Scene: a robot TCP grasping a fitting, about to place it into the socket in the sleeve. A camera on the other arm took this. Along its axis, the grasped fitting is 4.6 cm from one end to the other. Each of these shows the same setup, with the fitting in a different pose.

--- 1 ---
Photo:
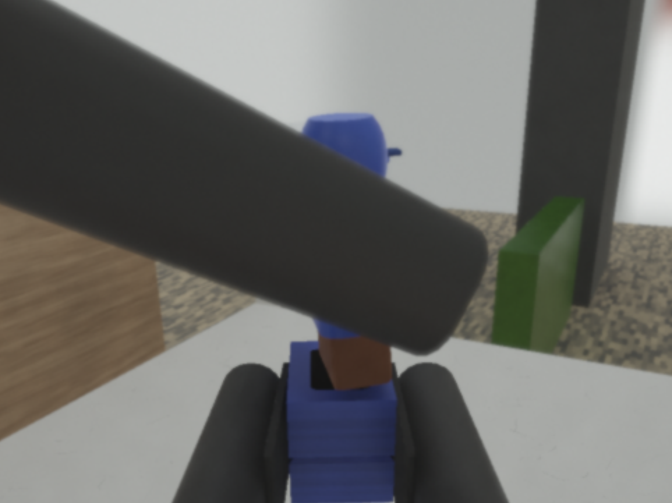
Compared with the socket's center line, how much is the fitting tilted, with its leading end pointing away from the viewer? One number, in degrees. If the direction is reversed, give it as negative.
0
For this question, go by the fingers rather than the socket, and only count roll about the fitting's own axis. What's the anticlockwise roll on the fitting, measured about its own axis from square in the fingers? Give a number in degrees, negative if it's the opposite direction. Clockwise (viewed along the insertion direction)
-12
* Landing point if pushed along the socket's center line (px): (353, 375)

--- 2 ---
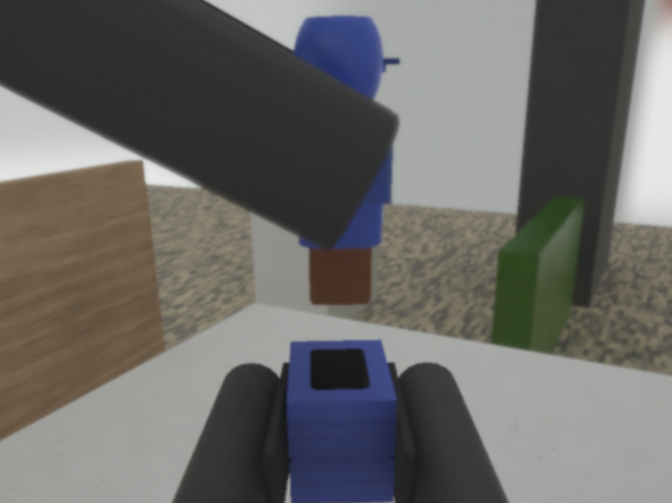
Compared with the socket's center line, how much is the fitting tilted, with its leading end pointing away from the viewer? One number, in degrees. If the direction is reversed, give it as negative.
0
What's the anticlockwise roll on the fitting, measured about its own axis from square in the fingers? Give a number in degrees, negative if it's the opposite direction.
0
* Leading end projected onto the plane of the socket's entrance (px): (338, 367)

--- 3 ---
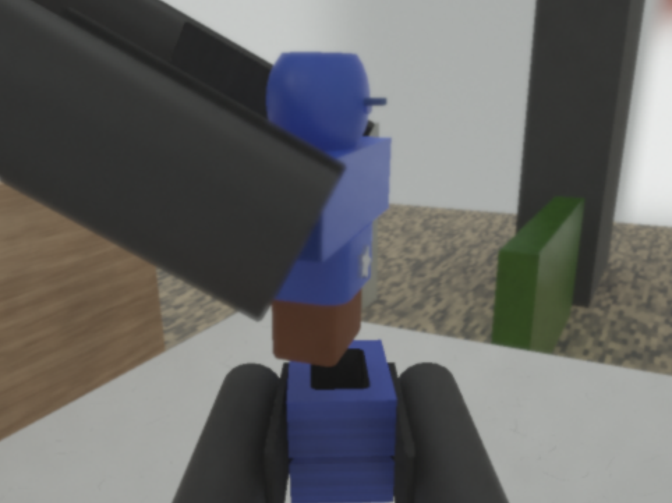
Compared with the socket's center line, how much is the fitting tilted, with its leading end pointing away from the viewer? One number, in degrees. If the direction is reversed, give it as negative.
-2
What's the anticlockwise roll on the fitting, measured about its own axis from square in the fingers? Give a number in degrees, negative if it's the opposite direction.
-10
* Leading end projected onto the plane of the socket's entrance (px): (319, 401)
